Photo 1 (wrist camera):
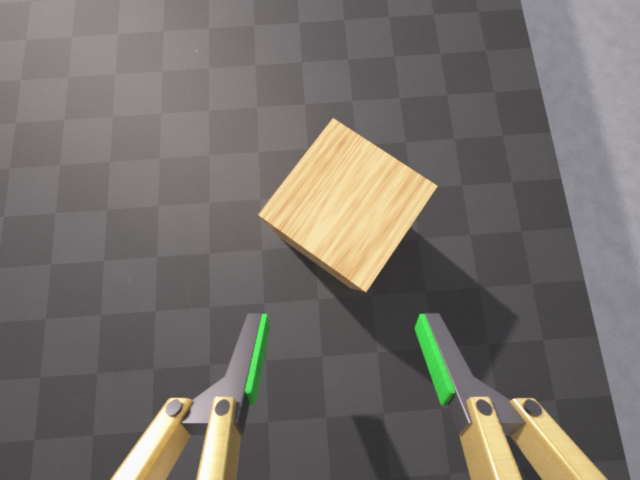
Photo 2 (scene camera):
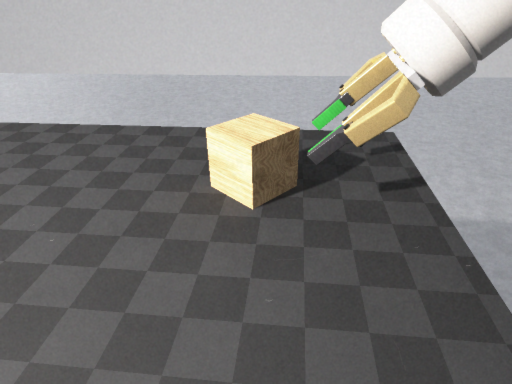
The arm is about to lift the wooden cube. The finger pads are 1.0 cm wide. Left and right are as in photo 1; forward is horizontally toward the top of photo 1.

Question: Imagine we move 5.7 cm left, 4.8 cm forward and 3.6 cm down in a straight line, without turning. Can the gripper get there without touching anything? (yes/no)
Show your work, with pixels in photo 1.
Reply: Path of the gripper's tip: [342, 320] to [243, 230]
Height above the table: 5.1 cm to 1.4 cm
After 2.8 cm, a finger hits the wooden cube at [368, 277].
Answer: no
